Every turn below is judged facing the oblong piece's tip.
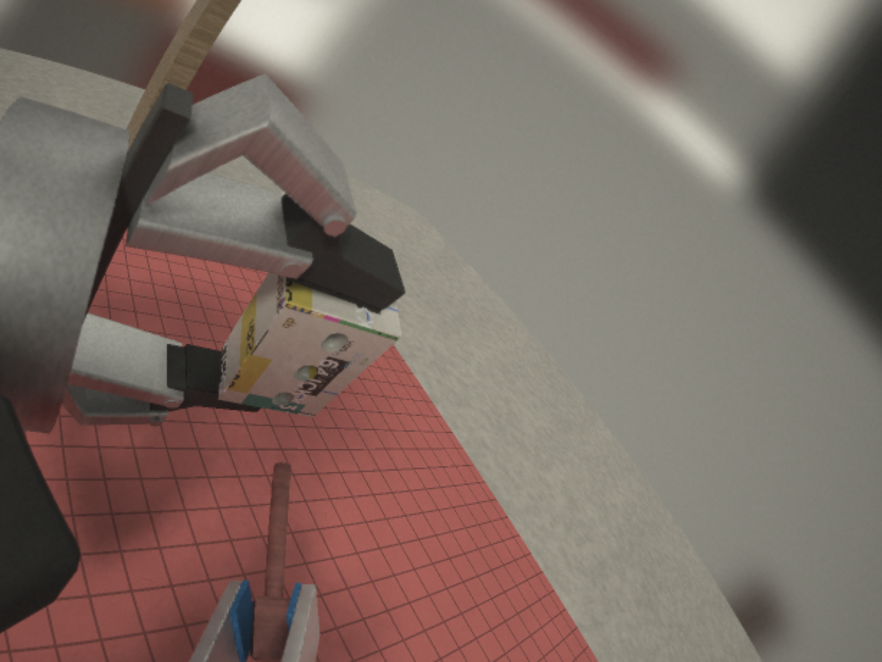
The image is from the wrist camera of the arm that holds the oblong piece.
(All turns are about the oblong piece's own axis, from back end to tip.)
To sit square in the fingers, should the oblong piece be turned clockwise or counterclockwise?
Clockwise
